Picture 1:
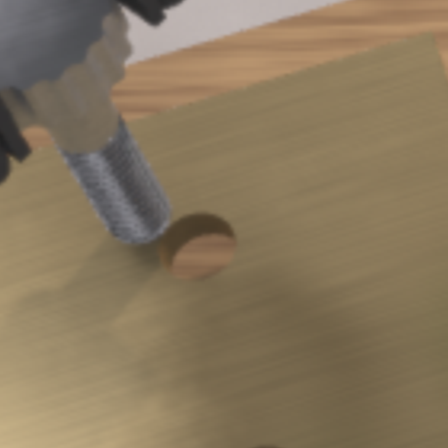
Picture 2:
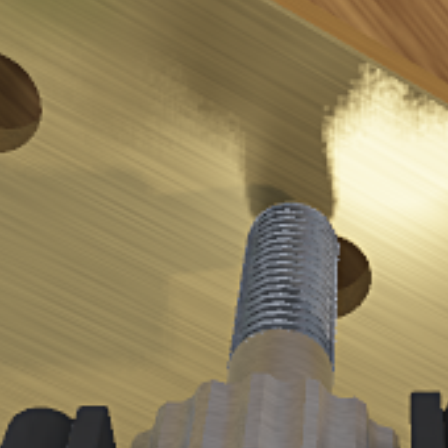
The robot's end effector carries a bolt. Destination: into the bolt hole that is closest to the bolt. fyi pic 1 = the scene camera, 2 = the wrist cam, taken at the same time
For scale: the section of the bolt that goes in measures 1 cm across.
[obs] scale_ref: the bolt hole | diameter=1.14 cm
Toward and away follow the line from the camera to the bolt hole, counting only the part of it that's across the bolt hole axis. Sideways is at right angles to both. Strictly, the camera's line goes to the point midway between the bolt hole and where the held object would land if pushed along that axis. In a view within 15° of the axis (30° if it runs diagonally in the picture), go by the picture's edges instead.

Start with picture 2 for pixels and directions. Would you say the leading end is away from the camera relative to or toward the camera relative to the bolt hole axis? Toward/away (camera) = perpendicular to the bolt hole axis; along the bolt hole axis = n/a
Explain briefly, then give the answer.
Picture 2: leading end at (292, 241), bolt hole at (322, 277)
Picture 1: leading end at (139, 216), bolt hole at (197, 246)
Let g be the gap along the axis, d the offset away from picture 2's camera, and s the offset to the right in picture 2
s ≈ -3.5 mm
In picture 2 it looks -3.7 mm out along the axis: 0.49 g + 0.87 d + 0.02 s = -3.7
In picture 1 it looks 7.6 mm out along the axis: 0.54 g - 0.82 d + 0.21 s = 7.6
Solving: g = 4.9 mm, d = -6.9 mm
Answer: Toward

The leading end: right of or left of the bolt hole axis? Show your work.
Leading end at (292, 241), bolt hole at (322, 277)
Gap along the axis ≈ 5.0 mm
Pushed straight in, it lands at (294, 220)
Its miss has a component of 31.4 px left
Scale that way ≈ 8.86 px/mm
Offset = 31.4 / 8.86 = 3.5 mm
Answer: Left
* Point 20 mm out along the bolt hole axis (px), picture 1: (158, 178)
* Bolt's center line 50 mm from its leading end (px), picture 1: (29, 30)
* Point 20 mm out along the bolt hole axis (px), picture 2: (317, 373)
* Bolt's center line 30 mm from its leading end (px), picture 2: (278, 396)
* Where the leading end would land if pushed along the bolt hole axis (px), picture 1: (148, 232)
